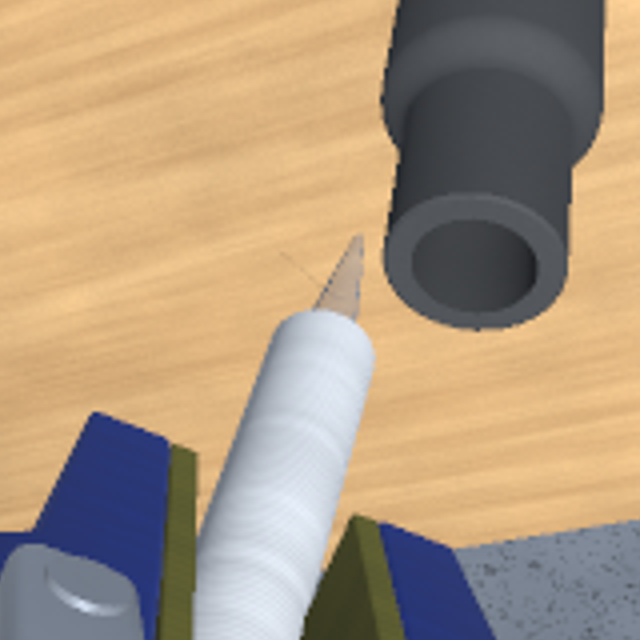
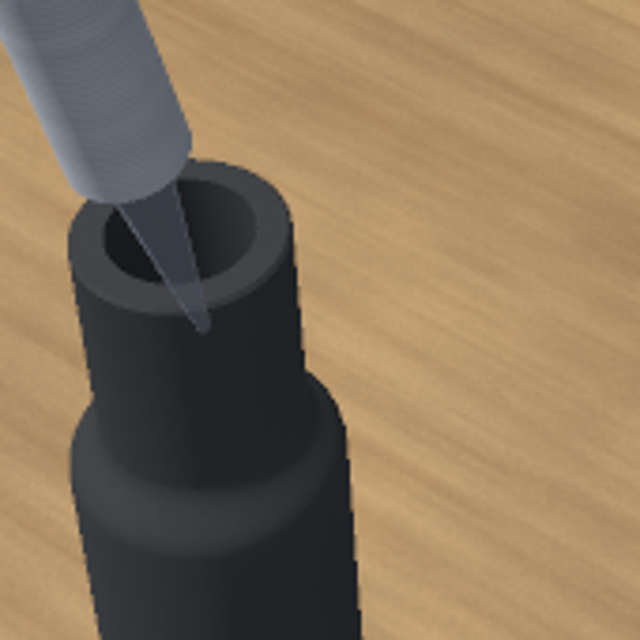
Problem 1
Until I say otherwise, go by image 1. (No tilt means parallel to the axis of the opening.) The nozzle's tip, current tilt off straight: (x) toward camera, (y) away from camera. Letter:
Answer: y

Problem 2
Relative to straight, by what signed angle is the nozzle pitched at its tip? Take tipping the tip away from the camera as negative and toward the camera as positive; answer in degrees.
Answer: -11°

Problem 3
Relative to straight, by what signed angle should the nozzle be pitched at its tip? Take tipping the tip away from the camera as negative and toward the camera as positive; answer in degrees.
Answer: +11°

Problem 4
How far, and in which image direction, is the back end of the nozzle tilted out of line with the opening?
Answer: 3° to the left

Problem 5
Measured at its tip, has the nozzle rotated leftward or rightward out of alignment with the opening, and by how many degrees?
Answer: Rightward, 3°

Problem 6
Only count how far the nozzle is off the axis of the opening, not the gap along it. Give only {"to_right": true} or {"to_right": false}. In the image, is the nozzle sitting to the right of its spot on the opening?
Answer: {"to_right": false}

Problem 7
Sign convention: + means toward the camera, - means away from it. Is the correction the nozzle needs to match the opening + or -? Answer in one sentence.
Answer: The correction is -.

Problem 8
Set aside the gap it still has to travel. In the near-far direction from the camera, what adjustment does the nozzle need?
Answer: Move it farther from the camera.
